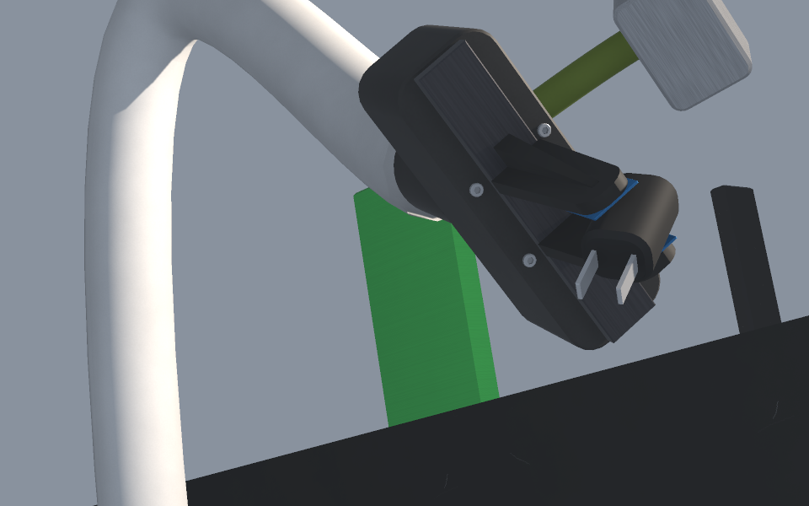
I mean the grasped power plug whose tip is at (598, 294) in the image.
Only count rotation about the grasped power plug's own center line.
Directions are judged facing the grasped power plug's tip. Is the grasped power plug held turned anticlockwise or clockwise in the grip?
clockwise
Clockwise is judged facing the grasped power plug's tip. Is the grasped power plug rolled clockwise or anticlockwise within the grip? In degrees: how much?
clockwise, 27°
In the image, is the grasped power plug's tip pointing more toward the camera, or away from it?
toward
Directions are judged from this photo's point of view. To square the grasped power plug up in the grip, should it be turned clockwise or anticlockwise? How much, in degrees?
anticlockwise, 27°
